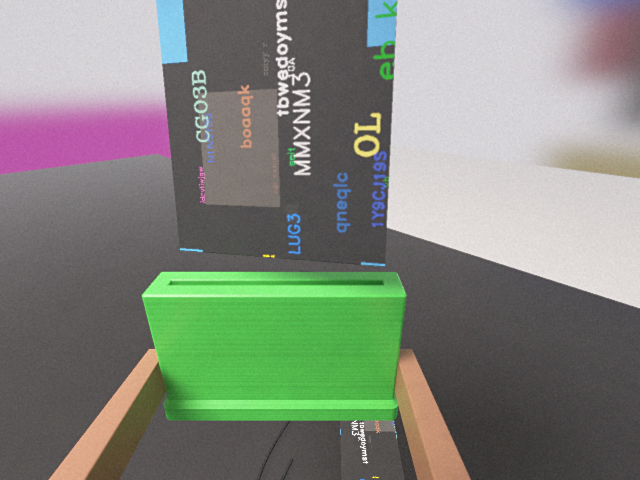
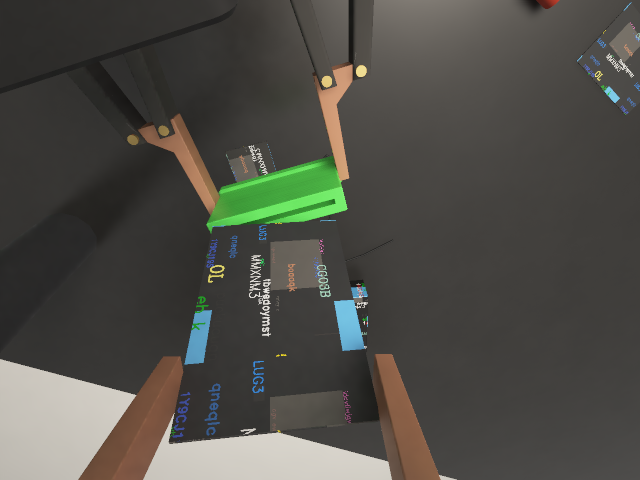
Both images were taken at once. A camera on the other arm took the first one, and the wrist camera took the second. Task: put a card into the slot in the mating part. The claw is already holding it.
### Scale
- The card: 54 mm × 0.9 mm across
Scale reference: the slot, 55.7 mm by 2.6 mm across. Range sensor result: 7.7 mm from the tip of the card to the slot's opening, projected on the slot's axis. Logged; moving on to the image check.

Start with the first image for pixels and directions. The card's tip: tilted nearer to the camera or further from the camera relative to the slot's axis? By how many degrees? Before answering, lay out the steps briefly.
If it were straight, the card would be seen about 63° from end-on
It's seen about 74° from end-on
Its rear end leans 74 - 63 = 11° further from the camera, so its tip points nearer to the camera
So: Nearer, 11 degrees
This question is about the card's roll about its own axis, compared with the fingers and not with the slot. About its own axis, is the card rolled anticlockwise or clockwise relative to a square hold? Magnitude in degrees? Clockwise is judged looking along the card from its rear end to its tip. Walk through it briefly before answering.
Across its tip, its midline runs from (185, 250) to (378, 265)
Square in the fingers, that would run from (184, 250) to (379, 265)
So it's rolled about 1° clockwise
So: Clockwise, 1 degree
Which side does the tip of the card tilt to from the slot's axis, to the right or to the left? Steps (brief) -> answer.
Tip at (274, 257)
50 mm back along its center line: (267, 33)
If it were straight, that would be at (260, 21)
The difference has a component of 7.2 px to the right
At about 5.02 px/mm, that's 7.2 / 5.02 = 1.4 mm
Its rear end leans asin(1.4 / 50) = 2° that way, so its tip points to the left
So: Left
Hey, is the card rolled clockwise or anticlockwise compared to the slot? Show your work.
Across its tip, its midline runs from (185, 250) to (378, 265)
Matched to the slot, that would run from (171, 257) to (377, 257)
So it's rolled about 15° clockwise
So: Clockwise
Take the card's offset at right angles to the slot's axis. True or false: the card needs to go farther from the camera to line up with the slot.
True
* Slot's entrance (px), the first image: (276, 282)
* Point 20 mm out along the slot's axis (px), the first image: (272, 209)
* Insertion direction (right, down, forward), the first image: [0.00, 0.91, 0.41]
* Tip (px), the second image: (275, 223)
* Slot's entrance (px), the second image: (276, 217)
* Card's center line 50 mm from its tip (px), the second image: (276, 316)
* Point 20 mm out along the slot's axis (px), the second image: (274, 239)
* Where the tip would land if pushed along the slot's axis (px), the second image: (276, 215)
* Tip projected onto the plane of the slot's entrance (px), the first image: (276, 284)
